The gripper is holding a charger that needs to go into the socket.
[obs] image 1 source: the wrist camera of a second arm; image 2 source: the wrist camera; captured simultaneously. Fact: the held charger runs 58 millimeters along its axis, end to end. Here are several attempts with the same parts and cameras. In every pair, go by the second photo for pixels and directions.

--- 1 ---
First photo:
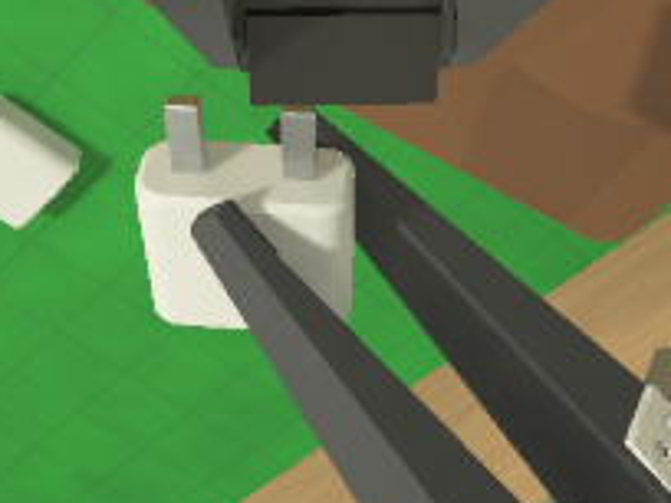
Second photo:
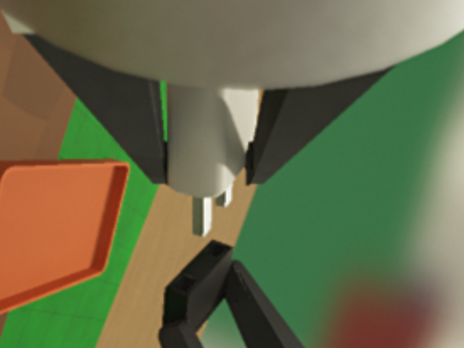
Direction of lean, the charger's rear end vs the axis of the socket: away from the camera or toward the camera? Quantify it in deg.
Away, 2°
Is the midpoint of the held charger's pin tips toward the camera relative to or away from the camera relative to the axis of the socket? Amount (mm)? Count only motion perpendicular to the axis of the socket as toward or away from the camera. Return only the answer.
Away, 19.8 mm
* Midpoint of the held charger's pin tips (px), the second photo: (212, 217)
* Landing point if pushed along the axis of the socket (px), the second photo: (210, 233)
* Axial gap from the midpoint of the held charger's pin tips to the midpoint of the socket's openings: 6.7 mm

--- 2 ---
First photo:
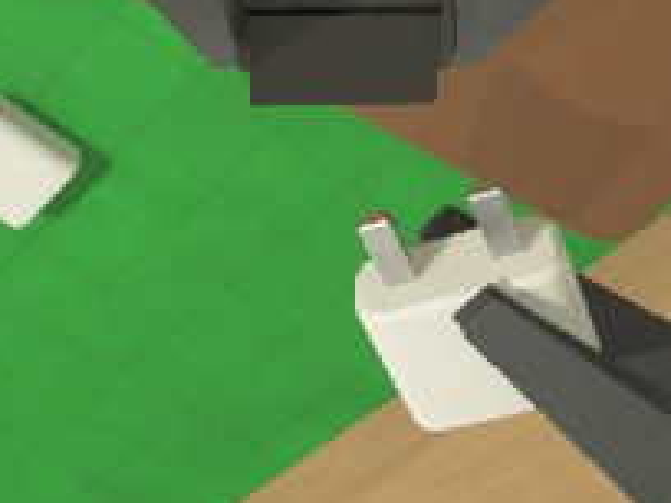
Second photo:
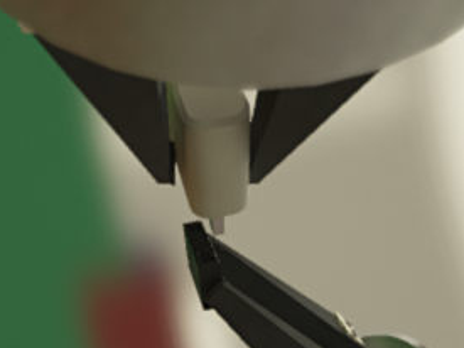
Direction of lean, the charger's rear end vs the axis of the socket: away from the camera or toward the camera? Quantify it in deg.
Toward, 21°
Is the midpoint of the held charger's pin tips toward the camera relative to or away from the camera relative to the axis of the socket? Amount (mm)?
Toward, 15.7 mm
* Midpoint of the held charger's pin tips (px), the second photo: (209, 205)
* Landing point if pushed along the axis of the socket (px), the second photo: (215, 261)
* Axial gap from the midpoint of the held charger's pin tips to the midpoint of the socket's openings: 24.4 mm

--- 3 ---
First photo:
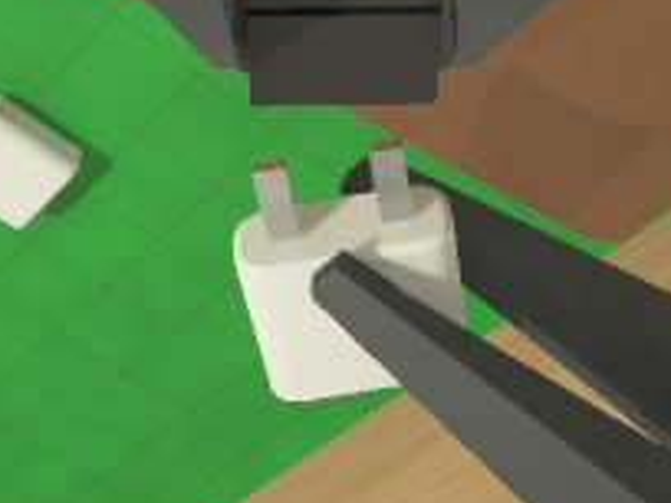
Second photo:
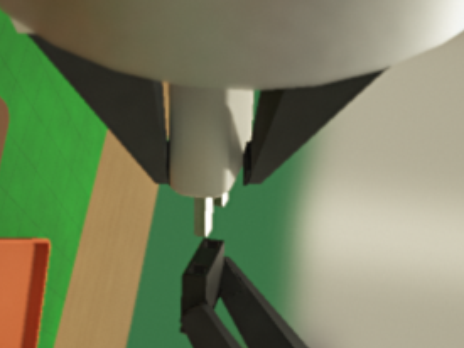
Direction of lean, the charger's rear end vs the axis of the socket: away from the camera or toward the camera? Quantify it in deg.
Toward, 9°
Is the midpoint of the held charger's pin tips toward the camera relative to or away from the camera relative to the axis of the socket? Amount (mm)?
Away, 2.7 mm
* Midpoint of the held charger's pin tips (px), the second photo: (211, 217)
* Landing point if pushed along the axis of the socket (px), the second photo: (209, 252)
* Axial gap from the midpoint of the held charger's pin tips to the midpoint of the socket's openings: 13.6 mm

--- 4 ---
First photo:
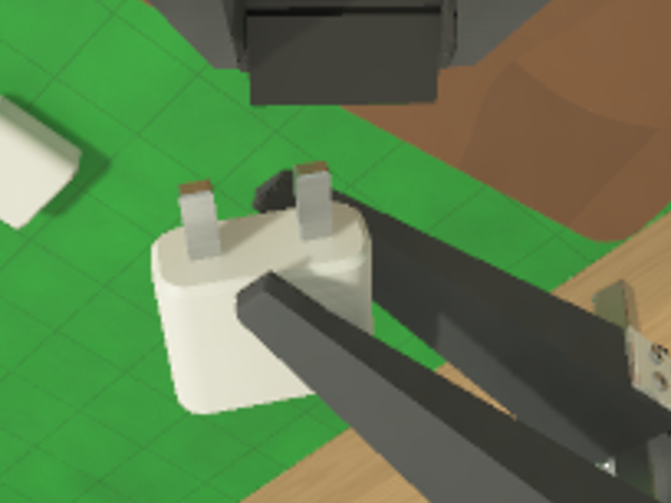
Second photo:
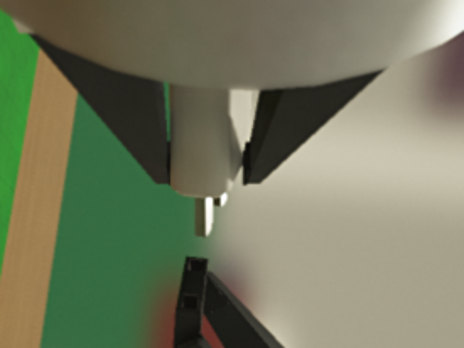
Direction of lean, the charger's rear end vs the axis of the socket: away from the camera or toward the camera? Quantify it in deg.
Toward, 2°
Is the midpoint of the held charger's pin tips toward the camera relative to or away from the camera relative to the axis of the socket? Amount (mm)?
Away, 16.4 mm
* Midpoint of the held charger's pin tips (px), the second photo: (211, 217)
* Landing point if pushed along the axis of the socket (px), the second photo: (207, 257)
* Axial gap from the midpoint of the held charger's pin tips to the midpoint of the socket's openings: 16.6 mm

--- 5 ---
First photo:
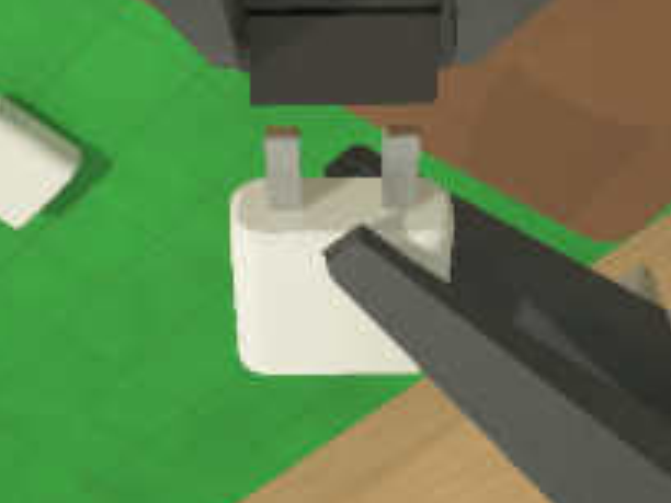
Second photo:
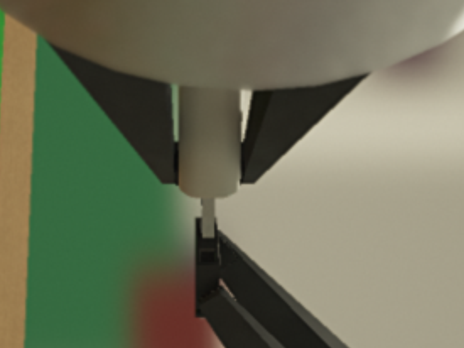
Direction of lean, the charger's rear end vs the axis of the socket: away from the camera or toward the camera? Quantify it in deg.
0°
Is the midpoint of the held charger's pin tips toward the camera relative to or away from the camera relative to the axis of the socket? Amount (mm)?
0.0 mm
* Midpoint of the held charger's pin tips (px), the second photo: (207, 217)
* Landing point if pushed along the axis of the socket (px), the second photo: (206, 238)
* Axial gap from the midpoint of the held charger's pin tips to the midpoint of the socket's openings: 8.8 mm
